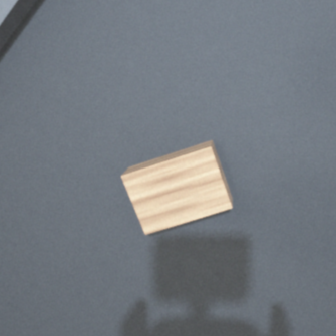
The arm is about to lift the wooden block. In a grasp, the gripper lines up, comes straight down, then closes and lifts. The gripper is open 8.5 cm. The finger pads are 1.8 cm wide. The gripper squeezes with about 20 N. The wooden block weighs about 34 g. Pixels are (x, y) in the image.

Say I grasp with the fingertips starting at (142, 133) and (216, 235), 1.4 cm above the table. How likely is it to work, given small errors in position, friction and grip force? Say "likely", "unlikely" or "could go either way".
likely
